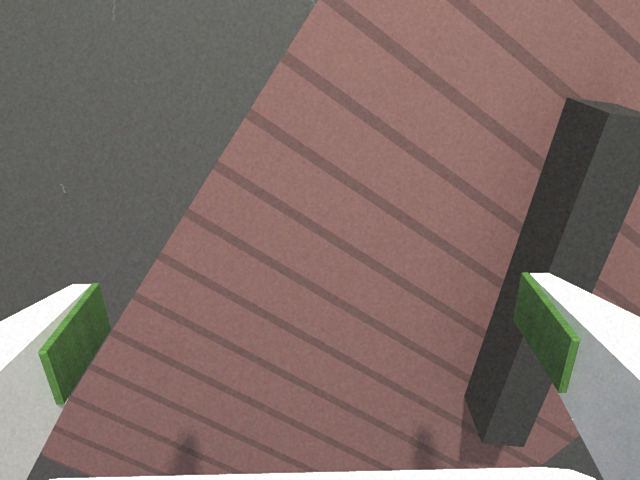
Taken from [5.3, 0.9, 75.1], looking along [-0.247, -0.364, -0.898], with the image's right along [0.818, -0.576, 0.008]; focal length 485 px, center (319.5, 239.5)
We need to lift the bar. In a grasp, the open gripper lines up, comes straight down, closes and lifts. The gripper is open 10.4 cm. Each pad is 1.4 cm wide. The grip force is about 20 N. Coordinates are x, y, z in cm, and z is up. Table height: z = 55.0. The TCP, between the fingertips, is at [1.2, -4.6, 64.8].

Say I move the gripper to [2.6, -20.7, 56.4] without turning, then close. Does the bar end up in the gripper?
Yes

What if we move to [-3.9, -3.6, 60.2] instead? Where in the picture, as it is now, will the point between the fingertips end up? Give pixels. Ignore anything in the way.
[180, 282]

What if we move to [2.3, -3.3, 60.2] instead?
[315, 179]

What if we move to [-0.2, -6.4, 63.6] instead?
[309, 344]

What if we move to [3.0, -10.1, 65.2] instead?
[479, 414]
